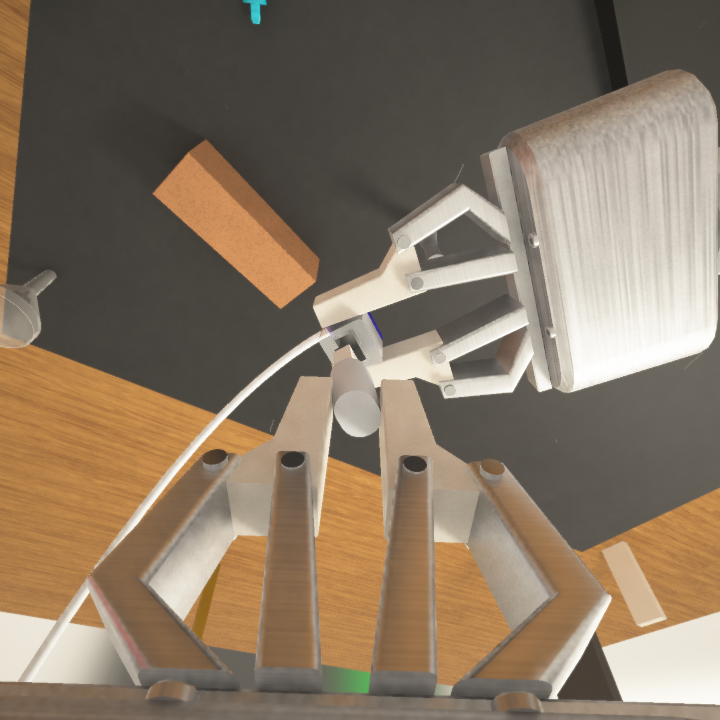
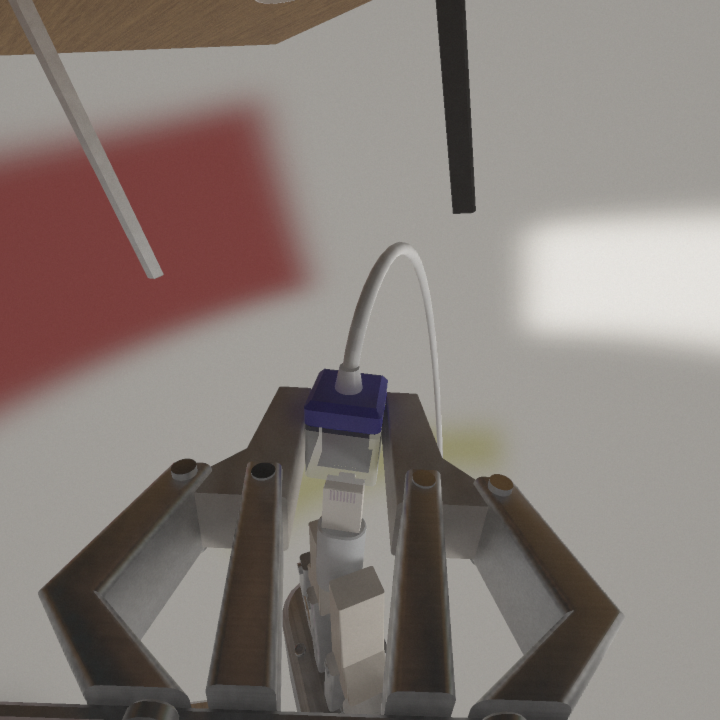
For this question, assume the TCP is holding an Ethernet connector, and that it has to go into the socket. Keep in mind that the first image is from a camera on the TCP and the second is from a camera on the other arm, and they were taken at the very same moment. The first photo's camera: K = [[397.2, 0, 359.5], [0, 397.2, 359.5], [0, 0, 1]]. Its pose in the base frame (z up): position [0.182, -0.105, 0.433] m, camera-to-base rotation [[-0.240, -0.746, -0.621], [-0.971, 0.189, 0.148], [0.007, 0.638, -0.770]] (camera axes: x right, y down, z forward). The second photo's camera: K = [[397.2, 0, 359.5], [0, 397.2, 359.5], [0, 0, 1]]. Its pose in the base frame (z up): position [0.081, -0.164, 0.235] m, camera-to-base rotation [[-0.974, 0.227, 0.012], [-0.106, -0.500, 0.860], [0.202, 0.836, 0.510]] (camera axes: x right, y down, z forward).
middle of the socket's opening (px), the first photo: (350, 349)
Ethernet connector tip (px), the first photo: (348, 361)
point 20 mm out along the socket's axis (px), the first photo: (346, 374)
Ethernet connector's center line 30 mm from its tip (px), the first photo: (355, 400)
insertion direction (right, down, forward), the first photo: [0.05, -0.43, 0.90]
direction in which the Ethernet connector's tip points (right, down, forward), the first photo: [-0.09, -0.36, 0.93]
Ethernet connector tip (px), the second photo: (344, 483)
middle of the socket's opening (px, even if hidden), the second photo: (345, 457)
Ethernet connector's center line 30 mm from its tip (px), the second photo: (339, 559)
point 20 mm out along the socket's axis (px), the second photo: (343, 505)
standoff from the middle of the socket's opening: 10 mm
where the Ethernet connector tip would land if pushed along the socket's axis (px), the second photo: (345, 457)
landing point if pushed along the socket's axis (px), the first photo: (350, 349)
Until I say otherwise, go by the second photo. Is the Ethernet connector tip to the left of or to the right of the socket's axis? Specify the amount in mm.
0 mm
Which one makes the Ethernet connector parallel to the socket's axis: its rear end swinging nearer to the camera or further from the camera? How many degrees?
further, 9°
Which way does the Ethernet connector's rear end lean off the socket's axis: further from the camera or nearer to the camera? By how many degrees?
nearer, 9°
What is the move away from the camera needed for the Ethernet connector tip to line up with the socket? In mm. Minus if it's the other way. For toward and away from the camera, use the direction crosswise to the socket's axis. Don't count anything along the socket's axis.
0
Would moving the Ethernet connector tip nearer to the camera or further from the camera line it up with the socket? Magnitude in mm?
0 mm
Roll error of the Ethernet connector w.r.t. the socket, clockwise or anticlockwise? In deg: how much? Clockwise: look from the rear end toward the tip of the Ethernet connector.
0°
